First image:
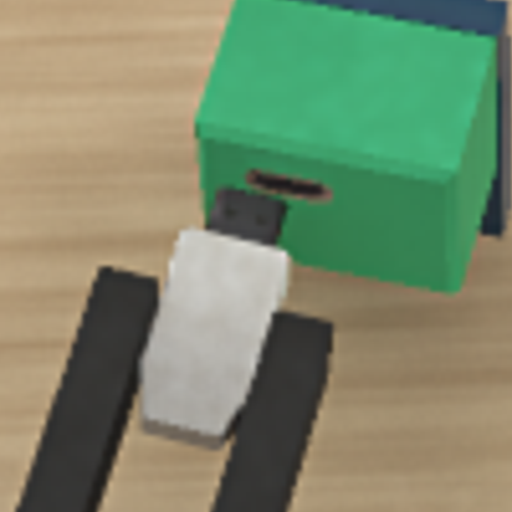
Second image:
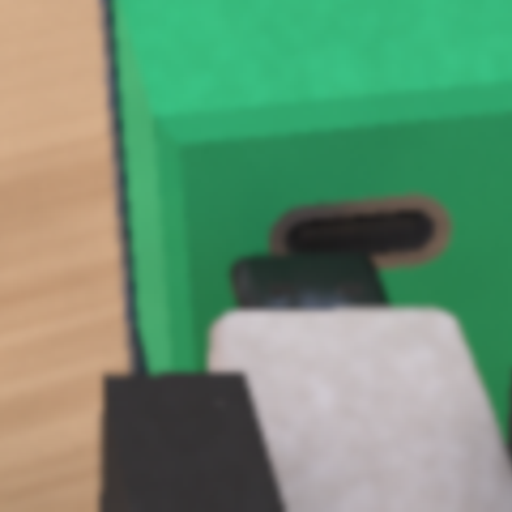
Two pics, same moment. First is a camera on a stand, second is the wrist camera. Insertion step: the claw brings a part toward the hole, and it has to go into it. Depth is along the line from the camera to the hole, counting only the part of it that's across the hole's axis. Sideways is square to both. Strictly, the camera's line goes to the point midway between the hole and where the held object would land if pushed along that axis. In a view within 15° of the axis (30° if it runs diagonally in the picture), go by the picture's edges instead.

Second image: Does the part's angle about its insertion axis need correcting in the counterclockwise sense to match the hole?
Yes.
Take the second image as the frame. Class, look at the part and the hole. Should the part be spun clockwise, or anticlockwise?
anticlockwise
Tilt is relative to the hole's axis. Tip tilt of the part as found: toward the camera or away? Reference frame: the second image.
As found, the tip is tilted 5.0° toward the camera.
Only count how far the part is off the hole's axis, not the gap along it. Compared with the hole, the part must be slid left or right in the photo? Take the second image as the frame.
Right
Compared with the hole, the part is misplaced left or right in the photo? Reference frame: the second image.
Left
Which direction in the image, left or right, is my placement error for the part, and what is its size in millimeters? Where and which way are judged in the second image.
Left, 3.7 mm
